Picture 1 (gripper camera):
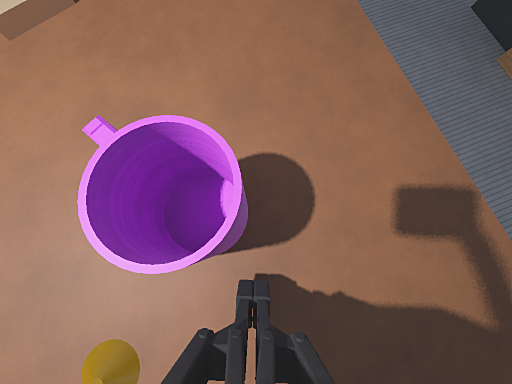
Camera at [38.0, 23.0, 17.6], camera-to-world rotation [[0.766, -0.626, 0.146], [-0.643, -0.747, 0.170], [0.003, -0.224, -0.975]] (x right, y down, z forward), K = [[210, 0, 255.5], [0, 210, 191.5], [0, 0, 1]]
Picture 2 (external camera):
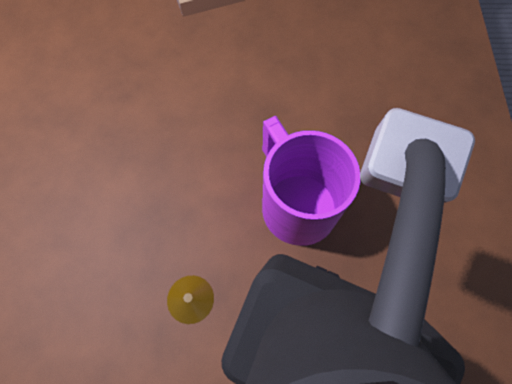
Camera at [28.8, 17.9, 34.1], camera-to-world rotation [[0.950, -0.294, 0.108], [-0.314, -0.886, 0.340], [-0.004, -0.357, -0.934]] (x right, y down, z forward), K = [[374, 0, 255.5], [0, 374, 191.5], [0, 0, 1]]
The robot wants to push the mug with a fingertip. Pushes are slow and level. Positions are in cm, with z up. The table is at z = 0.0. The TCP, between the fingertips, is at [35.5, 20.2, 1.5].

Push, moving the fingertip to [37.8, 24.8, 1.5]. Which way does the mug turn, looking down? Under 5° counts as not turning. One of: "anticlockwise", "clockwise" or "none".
anticlockwise

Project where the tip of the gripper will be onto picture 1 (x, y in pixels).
[237, 223]
